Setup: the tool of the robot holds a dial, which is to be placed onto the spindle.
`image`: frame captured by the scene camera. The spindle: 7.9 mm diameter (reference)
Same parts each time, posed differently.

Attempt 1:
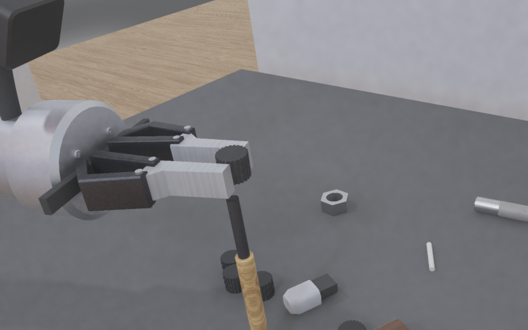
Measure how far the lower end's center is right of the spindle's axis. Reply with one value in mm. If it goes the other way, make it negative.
4.4

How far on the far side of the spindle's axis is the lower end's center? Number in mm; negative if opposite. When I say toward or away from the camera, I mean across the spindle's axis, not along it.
7.6

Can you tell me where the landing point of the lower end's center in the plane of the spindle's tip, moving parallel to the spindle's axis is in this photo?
x=238, y=190

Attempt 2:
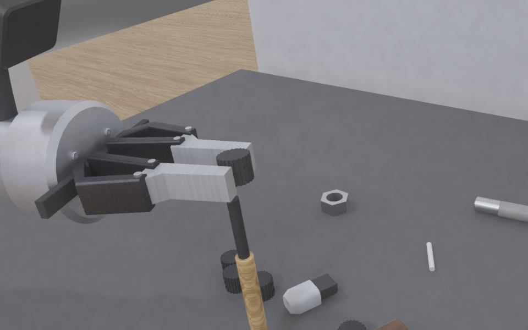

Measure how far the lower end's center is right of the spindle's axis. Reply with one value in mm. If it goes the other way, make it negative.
5.3

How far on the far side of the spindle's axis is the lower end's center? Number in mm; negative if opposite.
-2.8

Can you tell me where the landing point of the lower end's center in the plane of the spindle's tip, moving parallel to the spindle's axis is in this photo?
x=241, y=199

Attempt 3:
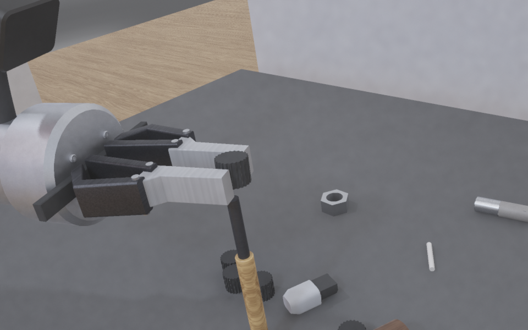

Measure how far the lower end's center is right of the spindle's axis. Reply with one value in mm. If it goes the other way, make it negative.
3.3

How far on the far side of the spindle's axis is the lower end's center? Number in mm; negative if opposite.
-2.0

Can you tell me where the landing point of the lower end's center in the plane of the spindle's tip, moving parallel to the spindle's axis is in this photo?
x=238, y=199

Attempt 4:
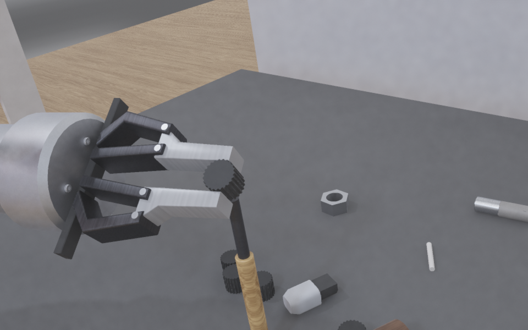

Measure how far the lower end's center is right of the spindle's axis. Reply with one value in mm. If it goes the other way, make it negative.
-0.1

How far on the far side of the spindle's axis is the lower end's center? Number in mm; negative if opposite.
0.0

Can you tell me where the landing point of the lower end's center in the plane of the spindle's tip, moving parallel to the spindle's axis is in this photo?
x=232, y=198
